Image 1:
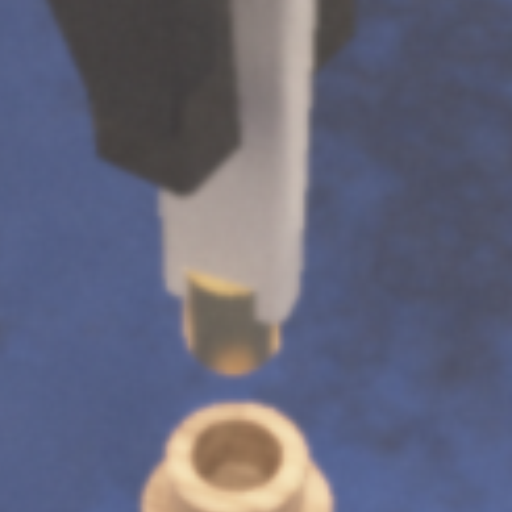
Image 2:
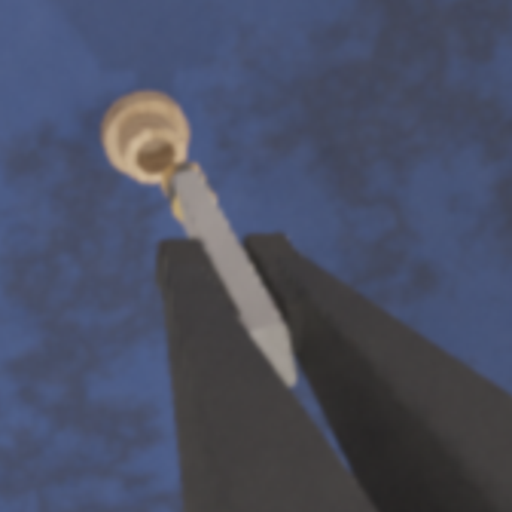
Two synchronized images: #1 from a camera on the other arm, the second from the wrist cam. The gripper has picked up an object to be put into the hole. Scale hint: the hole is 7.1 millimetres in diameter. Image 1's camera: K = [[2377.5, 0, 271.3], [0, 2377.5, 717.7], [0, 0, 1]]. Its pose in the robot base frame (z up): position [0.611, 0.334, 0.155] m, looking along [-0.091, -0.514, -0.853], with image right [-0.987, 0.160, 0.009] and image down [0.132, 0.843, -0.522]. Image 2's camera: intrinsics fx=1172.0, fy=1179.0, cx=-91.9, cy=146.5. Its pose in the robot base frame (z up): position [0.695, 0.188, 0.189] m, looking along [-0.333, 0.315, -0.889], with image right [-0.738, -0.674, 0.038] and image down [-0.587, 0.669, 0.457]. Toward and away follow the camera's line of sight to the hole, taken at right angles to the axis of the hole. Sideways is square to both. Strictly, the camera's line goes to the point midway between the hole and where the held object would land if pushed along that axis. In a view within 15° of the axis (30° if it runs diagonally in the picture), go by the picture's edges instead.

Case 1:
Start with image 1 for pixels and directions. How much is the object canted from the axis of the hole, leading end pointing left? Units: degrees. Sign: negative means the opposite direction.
0

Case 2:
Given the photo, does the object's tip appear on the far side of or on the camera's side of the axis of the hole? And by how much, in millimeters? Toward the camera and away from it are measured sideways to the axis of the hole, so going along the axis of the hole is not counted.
Far side, 2.2 mm
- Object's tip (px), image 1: (233,339)
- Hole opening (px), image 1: (236,455)
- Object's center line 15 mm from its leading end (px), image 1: (231,192)
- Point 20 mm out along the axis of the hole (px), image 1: (235,276)
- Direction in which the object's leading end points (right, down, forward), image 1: [-0.01, 0.52, 0.85]
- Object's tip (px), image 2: (180,178)
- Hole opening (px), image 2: (155,156)
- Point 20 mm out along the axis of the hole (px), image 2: (184,215)
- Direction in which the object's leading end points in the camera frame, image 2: [-0.04, -0.46, 0.89]
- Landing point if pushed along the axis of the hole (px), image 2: (165,148)
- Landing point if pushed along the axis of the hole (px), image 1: (233,432)

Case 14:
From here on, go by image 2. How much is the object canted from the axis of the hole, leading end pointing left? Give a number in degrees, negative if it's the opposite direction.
0
